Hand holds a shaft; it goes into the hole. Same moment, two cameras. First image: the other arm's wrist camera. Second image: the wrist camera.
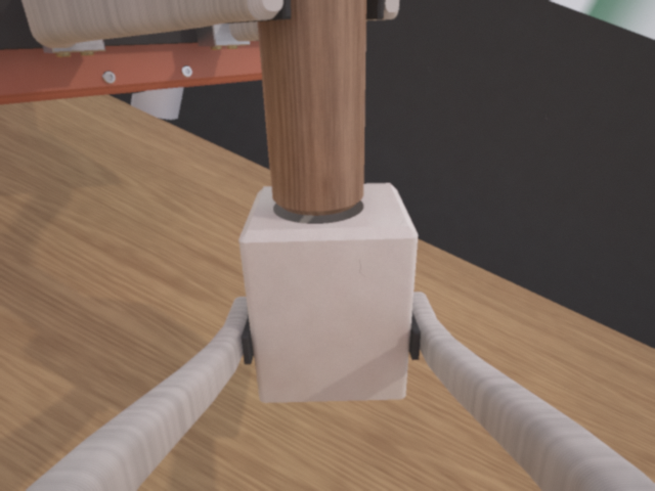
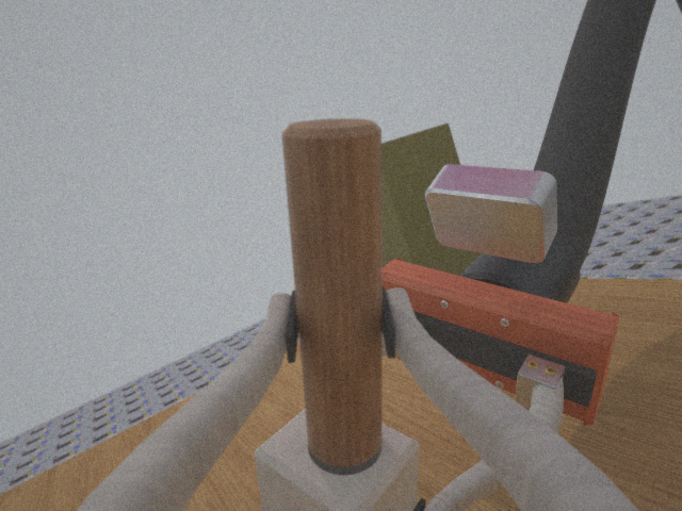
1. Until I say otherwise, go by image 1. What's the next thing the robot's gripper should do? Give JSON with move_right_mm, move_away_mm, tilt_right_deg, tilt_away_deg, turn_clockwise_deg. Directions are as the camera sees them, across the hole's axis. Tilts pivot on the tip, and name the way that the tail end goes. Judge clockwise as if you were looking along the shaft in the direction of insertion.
{"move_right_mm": 0.0, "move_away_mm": 0.0, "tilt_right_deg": 0, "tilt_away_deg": 0, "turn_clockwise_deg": 0}
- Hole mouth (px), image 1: x=318, y=205
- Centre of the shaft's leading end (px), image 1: x=318, y=201
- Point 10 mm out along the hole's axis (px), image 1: x=317, y=171
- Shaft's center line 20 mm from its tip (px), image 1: x=315, y=129
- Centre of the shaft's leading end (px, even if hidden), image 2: x=344, y=440
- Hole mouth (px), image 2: x=345, y=444
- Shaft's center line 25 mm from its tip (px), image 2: x=342, y=382
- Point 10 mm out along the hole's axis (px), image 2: x=344, y=421
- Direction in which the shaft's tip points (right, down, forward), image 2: [0.04, 0.92, 0.39]
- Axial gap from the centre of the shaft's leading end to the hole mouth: 1.5 mm
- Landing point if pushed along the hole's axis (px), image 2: x=345, y=444
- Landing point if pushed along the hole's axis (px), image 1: x=318, y=205

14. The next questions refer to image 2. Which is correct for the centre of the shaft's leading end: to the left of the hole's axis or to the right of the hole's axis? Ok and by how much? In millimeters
0.0 mm
